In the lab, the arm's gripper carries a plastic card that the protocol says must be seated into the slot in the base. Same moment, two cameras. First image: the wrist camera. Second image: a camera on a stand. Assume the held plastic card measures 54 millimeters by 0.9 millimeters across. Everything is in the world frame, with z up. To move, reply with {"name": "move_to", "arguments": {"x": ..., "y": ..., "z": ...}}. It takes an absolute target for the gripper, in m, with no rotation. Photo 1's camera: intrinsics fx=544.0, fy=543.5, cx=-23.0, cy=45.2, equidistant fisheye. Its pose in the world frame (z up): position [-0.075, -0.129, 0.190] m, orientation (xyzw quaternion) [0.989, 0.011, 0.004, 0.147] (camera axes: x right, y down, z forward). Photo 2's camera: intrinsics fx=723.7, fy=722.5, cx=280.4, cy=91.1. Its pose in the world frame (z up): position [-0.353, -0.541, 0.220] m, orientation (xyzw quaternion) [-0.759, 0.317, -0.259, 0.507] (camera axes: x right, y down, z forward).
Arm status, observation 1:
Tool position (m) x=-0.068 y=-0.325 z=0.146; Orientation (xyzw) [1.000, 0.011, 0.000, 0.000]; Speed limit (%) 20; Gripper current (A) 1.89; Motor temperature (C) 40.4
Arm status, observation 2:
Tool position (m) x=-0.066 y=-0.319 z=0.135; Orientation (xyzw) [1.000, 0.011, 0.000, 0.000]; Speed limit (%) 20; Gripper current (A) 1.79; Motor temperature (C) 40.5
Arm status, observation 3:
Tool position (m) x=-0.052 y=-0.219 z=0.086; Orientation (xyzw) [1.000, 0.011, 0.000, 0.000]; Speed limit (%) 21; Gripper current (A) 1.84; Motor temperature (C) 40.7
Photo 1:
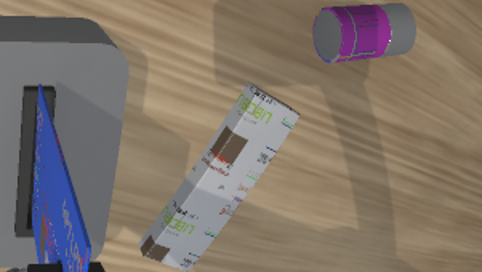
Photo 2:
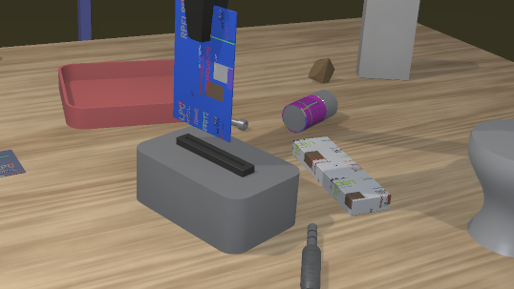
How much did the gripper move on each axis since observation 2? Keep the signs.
x=0.014 y=0.100 z=-0.049
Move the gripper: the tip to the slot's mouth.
{"name": "move_to", "arguments": {"x": -0.051, "y": -0.231, "z": 0.074}}
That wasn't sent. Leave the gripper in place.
{"name": "move_to", "arguments": {"x": -0.052, "y": -0.219, "z": 0.086}}
